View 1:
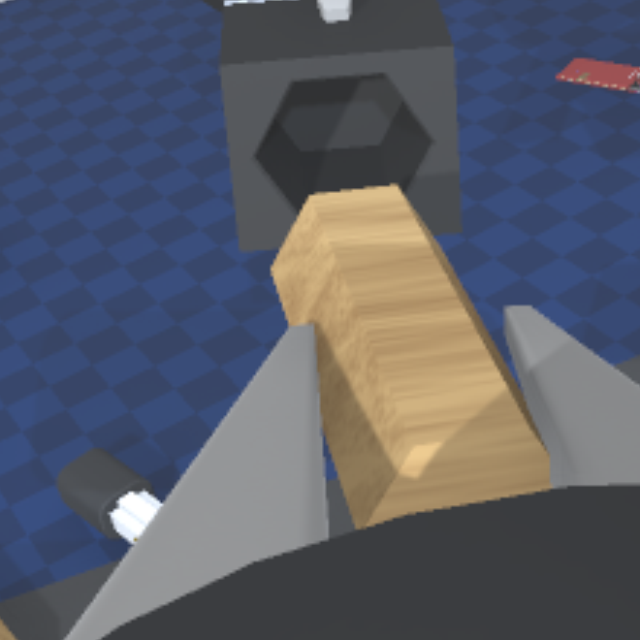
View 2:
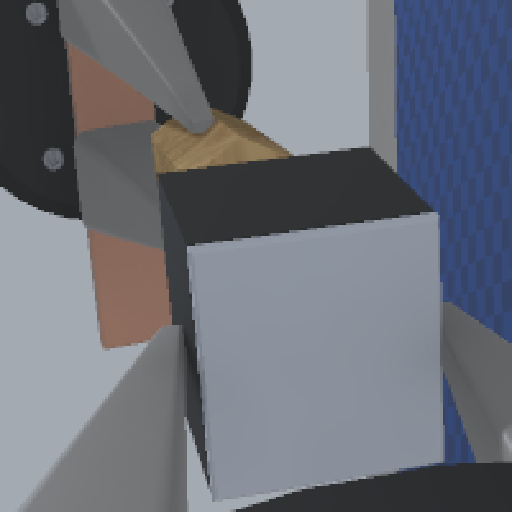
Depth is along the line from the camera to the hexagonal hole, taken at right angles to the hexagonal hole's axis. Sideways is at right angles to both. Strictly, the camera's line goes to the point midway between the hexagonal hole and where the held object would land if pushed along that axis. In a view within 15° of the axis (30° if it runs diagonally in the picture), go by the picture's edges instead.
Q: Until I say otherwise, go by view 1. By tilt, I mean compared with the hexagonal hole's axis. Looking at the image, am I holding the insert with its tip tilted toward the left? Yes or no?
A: Yes

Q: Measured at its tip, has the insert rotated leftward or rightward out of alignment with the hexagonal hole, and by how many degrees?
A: Leftward, 8°

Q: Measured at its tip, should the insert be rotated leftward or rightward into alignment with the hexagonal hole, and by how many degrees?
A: Rightward, 8°

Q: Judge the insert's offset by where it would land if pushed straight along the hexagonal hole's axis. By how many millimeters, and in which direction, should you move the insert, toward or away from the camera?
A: 2.0 mm toward the camera

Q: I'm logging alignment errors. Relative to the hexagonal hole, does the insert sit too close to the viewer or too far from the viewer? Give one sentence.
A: It sits too far from the viewer.

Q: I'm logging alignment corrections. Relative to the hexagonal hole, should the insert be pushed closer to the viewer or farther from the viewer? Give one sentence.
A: It should be pushed closer to the viewer.

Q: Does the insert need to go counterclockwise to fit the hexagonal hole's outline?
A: Yes

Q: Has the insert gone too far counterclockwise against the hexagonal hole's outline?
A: No

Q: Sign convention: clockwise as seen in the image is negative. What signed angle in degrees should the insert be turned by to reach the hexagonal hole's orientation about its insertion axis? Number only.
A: 2
